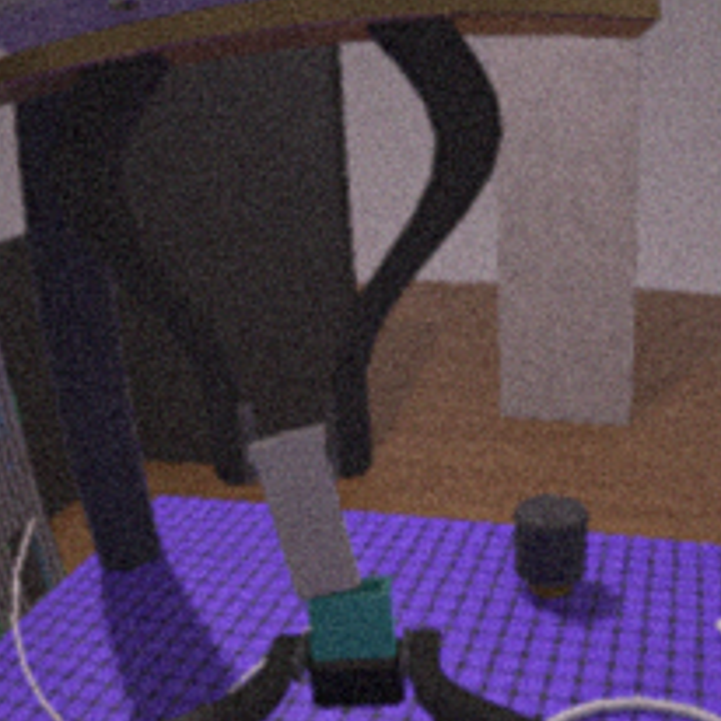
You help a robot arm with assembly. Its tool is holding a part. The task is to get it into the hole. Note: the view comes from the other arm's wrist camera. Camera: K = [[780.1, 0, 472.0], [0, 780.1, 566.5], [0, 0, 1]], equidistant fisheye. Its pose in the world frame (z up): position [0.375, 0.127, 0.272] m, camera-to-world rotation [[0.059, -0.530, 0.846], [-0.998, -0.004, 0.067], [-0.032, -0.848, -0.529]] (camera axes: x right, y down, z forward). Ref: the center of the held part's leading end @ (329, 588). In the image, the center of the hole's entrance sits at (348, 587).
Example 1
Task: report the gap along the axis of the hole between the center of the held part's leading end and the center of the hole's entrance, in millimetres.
1.1
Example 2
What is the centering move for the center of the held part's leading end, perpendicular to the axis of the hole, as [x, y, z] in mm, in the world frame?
[3.0, -3.0, -0.4]
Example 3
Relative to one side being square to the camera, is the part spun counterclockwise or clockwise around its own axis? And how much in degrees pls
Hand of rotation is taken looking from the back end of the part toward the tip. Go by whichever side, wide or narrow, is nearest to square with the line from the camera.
6° clockwise
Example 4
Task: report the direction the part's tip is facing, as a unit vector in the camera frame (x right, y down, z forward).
[0.20, 0.90, 0.40]
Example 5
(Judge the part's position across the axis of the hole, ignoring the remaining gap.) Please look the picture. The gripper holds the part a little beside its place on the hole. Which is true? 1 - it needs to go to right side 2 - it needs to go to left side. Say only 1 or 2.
1
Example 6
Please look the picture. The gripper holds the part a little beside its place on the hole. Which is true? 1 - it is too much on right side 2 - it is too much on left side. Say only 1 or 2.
2
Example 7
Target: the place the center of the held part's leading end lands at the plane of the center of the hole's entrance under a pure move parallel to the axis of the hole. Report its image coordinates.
(329, 593)
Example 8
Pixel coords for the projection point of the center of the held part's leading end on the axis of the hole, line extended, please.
(348, 581)
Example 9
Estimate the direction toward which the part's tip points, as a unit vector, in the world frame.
[-0.13, -0.17, -0.98]
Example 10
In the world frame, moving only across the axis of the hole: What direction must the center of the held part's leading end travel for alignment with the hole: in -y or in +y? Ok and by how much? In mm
3.0 mm -y
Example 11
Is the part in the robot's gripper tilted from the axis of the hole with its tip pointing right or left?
right
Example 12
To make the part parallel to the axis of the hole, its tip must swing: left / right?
left
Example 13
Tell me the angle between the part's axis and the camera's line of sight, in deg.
68
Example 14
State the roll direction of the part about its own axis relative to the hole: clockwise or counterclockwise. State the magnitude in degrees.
8° counterclockwise
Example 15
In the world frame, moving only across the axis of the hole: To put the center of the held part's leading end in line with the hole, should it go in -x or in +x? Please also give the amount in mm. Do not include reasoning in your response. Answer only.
3.0 mm +x
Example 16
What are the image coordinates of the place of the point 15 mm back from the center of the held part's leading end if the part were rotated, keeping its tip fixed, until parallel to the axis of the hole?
(320, 510)
